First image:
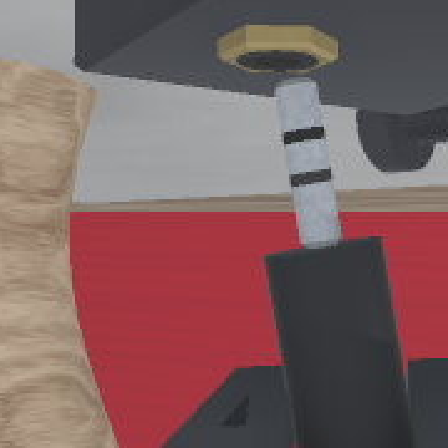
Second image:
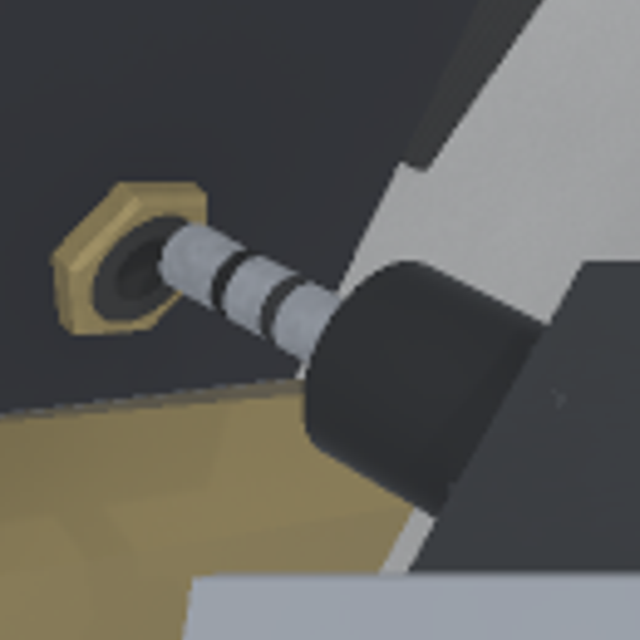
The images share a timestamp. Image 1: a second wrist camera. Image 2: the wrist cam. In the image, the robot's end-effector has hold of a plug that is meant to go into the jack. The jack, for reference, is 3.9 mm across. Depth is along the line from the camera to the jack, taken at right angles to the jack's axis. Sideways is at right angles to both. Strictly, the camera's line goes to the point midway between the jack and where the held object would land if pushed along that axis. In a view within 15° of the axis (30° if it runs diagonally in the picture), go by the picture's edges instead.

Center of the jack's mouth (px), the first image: [277, 61]
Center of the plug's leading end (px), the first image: [294, 79]
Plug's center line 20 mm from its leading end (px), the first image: [334, 317]
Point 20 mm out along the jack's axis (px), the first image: [275, 307]
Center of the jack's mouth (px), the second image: [145, 269]
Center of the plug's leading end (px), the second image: [180, 251]
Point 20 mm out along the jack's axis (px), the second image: [400, 508]
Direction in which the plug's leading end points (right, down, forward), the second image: [-0.77, -0.34, 0.54]
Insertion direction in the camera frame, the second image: [-0.69, -0.53, 0.49]
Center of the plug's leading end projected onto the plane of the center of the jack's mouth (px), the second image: [166, 238]
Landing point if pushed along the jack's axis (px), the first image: [294, 65]
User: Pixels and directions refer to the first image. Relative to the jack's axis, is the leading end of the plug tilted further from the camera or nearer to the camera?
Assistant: Nearer
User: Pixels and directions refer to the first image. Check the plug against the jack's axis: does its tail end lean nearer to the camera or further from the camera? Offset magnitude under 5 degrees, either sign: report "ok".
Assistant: Further
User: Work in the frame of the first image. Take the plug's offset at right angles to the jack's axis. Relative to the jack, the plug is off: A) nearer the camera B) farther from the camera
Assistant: B
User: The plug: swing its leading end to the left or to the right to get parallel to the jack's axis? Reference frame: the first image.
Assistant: Right
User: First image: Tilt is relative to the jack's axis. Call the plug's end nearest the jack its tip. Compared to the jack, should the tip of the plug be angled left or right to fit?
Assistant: Right.
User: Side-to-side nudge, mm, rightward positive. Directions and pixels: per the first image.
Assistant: -1 mm
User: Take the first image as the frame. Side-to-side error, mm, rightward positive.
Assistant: 1 mm
